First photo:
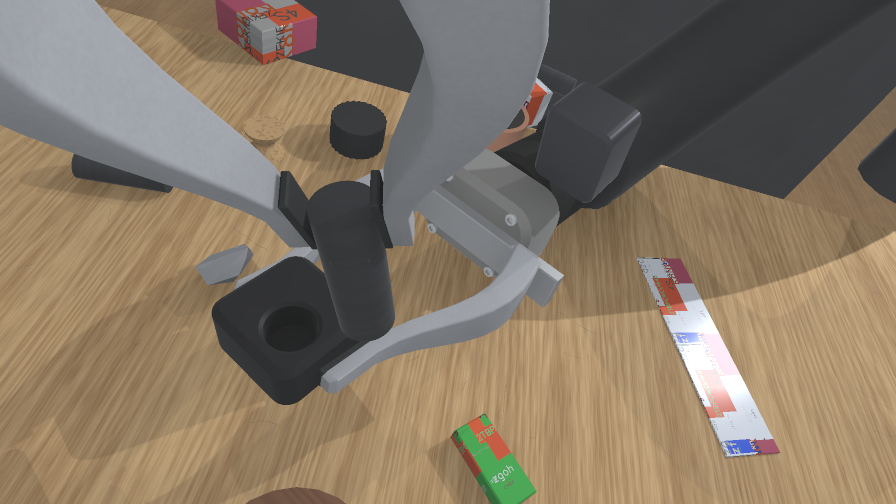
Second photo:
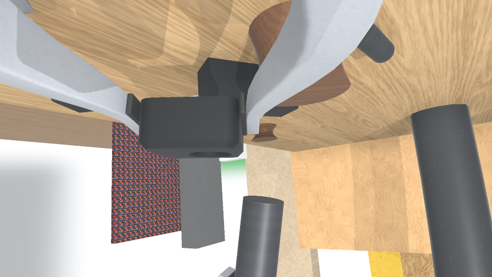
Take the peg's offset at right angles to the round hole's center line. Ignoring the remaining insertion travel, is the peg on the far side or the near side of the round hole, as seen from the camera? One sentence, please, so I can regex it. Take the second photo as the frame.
It is on the near side.
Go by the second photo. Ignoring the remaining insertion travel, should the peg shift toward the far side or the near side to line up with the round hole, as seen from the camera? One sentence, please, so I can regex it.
It should shift toward the far side.
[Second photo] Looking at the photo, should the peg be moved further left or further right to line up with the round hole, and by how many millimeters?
Further left, 20.0 mm
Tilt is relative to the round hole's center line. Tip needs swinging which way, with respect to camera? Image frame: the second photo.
Away from the camera.
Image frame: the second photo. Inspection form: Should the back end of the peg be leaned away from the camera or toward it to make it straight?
The back end should be leaned 8° toward the camera.
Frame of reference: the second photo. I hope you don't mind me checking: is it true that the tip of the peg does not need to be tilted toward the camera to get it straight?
Yes
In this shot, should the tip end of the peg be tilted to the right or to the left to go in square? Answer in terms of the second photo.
It should be tilted to the left.
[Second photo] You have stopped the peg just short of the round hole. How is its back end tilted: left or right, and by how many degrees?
Left, 6°
